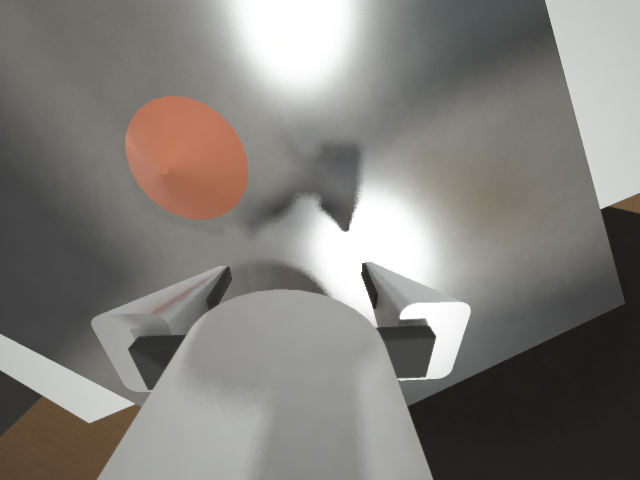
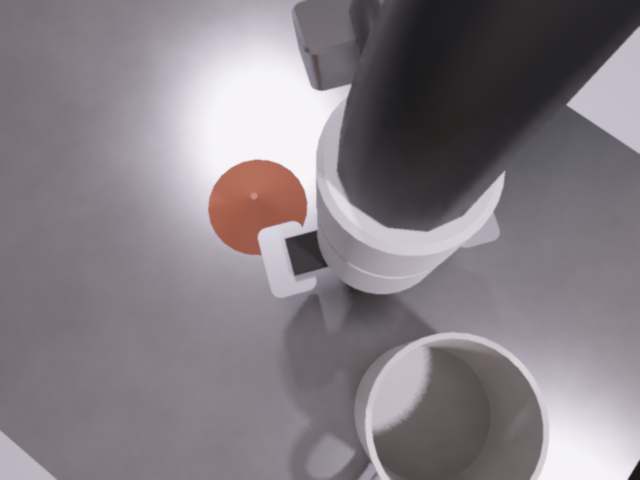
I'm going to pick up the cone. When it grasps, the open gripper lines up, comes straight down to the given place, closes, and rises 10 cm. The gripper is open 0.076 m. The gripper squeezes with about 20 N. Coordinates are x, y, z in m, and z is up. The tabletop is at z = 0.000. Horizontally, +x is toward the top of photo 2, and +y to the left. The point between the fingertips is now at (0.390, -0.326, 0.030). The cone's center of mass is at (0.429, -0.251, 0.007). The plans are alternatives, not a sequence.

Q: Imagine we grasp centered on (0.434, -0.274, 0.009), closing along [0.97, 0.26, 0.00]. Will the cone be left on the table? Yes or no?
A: Yes

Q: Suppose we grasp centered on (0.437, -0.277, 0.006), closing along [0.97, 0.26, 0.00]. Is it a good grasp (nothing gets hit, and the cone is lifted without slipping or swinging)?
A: No

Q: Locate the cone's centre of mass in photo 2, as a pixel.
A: (256, 203)
